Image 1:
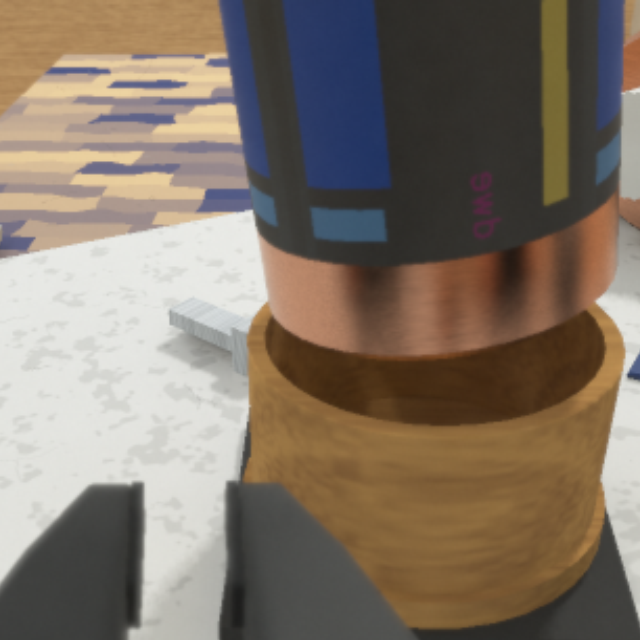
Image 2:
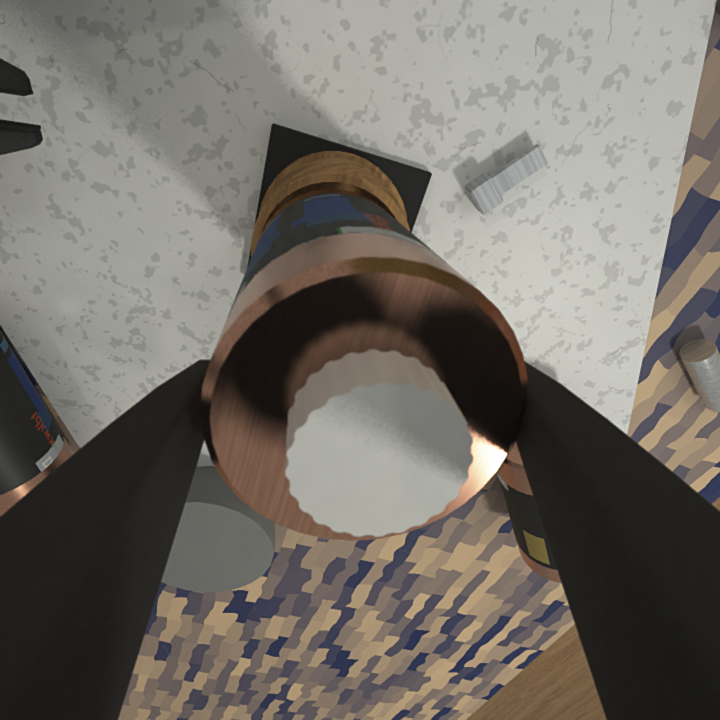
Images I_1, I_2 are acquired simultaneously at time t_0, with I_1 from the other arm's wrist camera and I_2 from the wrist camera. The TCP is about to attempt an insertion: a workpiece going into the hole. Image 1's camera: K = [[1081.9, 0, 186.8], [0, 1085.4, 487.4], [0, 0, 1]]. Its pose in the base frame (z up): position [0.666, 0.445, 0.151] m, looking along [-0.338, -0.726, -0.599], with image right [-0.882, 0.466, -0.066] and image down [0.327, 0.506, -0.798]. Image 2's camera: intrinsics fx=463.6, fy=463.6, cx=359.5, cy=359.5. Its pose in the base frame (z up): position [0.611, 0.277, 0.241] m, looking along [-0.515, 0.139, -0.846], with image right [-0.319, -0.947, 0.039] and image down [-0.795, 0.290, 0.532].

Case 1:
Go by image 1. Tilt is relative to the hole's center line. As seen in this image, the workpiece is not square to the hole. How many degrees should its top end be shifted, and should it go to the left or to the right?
8 degrees, to the right
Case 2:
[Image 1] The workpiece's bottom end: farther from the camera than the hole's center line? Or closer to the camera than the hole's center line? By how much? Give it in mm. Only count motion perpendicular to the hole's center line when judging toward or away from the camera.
0 mm
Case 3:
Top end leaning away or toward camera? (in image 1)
away
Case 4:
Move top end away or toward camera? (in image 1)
toward
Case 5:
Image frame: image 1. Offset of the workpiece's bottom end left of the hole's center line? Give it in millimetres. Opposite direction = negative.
0
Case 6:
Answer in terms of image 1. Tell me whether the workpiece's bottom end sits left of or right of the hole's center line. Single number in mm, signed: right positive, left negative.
0
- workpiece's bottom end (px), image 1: (436, 284)
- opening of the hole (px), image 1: (430, 333)
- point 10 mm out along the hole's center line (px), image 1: (434, 285)
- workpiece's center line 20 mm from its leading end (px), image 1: (428, 178)
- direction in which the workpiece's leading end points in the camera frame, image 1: [0.19, 0.82, 0.54]
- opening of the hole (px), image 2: (332, 258)
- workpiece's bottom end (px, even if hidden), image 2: (332, 267)
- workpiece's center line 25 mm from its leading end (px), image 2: (336, 285)
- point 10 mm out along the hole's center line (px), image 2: (332, 266)
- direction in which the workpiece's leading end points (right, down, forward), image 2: [-0.12, -0.43, 0.90]
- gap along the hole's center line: 10 mm
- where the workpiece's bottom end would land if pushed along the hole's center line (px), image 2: (332, 259)
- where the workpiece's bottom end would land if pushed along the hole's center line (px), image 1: (432, 333)
